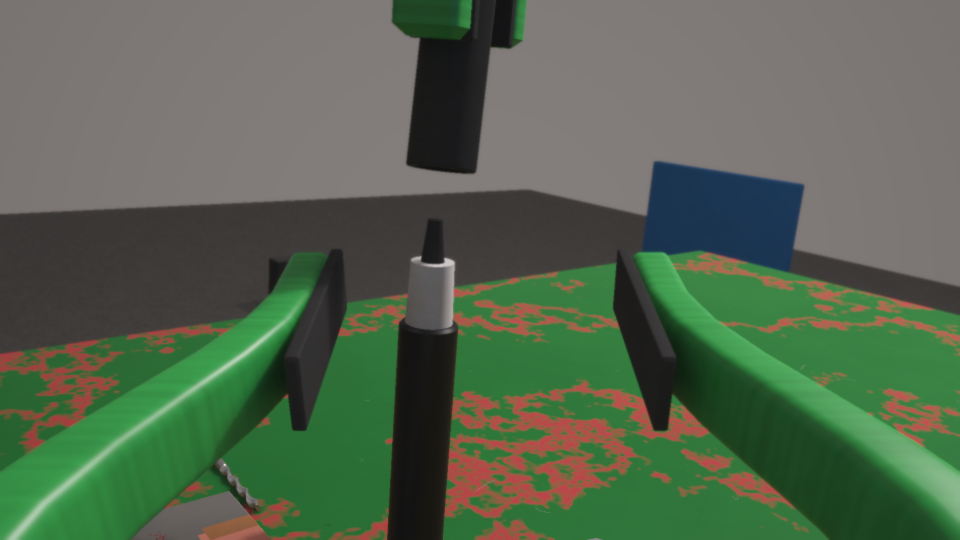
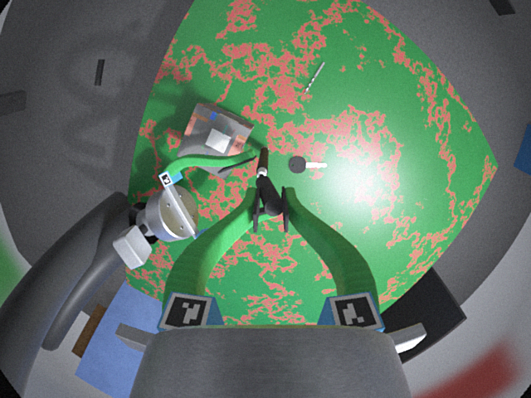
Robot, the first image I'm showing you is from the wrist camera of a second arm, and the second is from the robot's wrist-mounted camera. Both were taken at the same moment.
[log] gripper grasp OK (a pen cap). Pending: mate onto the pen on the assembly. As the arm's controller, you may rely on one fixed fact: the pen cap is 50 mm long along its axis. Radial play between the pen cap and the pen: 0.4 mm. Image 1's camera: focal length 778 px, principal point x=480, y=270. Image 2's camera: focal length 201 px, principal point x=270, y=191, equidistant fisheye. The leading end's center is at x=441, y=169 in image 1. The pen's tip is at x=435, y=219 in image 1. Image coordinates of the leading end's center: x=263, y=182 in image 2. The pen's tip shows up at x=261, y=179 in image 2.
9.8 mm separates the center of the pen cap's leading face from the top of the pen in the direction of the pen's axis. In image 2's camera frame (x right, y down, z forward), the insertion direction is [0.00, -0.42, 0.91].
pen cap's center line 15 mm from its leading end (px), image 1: x=449, y=93
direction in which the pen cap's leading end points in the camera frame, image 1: [-0.11, 0.99, 0.05]
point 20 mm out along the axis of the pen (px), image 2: x=260, y=187
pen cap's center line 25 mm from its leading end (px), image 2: x=268, y=193
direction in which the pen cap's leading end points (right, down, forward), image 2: [-0.19, -0.38, 0.91]
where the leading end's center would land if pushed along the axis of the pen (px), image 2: x=263, y=178
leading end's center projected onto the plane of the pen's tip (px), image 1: x=437, y=217
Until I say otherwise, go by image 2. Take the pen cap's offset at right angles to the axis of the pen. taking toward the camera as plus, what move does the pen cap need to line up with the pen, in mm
-1 mm
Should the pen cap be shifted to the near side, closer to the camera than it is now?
No
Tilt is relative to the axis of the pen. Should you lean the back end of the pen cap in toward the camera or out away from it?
away
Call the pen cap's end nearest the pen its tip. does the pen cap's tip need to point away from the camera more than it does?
no
